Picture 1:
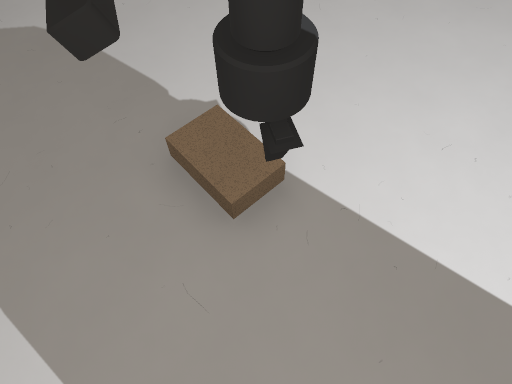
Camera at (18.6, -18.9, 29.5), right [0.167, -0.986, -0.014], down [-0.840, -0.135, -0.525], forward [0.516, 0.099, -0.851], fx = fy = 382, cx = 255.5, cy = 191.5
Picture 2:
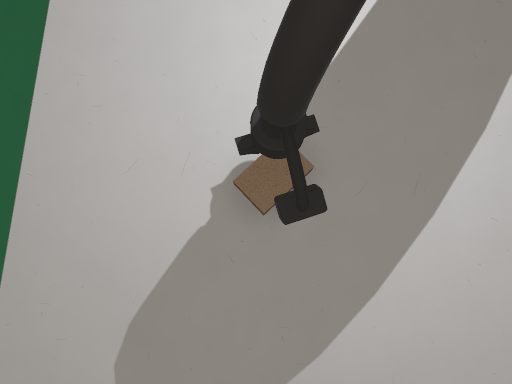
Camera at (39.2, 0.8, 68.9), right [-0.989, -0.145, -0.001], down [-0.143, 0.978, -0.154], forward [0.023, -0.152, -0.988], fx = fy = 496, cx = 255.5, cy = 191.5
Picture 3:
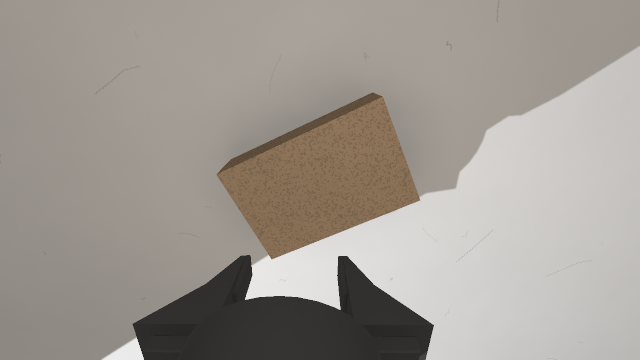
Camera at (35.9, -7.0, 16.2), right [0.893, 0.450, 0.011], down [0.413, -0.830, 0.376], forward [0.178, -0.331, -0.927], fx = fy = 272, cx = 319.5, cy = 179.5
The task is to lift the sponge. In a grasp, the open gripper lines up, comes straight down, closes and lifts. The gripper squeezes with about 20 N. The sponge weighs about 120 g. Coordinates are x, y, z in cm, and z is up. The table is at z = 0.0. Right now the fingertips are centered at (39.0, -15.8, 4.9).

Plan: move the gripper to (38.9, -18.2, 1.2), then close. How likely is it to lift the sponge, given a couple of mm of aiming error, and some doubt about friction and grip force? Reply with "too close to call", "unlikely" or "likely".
unlikely

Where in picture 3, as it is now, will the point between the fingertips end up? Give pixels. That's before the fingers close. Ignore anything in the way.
(282, 253)
